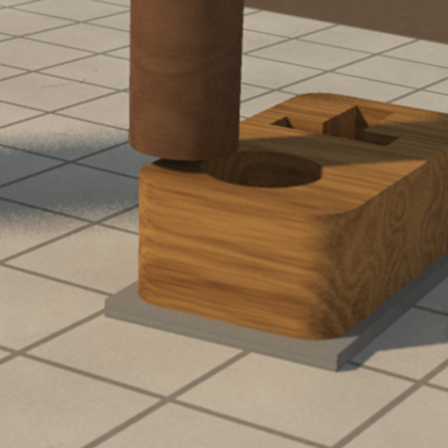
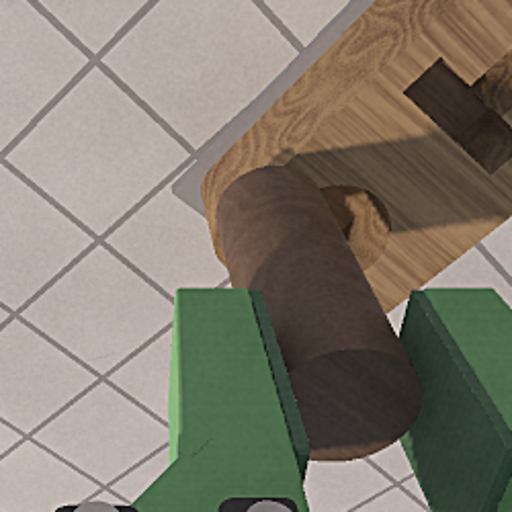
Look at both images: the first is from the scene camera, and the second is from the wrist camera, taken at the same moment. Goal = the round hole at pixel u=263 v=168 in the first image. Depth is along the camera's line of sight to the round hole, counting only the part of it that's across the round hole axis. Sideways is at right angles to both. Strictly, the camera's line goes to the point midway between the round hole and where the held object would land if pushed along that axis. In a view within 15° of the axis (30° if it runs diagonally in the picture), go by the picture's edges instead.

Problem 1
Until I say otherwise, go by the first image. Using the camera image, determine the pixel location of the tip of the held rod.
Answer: (184,144)
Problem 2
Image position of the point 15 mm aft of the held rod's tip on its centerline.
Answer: (186,63)
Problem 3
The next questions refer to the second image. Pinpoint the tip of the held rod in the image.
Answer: (269,213)
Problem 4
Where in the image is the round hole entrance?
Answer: (331,236)
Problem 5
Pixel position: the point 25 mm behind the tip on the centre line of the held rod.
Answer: (299,292)
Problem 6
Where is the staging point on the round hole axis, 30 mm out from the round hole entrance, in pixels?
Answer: (380,334)
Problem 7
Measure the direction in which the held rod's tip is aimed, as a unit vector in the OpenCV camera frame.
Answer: [0.00, -0.53, 0.85]
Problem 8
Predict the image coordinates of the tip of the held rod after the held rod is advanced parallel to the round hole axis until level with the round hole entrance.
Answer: (266,206)
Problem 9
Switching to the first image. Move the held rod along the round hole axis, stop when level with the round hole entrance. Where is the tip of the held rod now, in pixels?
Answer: (183,158)
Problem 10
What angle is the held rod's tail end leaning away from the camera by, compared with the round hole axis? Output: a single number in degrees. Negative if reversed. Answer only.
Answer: 0
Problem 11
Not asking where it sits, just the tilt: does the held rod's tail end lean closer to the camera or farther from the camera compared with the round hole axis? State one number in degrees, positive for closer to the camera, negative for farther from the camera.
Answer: 0
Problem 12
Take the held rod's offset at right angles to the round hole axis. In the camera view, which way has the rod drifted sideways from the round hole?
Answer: To the left
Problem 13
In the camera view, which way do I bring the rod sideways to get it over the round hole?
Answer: To the right
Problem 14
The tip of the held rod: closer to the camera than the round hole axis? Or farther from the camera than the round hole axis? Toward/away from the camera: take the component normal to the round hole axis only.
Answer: farther
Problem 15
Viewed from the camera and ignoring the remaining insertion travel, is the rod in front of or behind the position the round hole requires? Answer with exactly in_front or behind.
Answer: behind
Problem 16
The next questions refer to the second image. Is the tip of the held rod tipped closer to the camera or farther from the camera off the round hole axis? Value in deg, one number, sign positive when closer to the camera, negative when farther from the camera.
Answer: 0
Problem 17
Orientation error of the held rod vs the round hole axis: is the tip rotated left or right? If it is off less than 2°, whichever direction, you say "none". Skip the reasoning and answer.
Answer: none
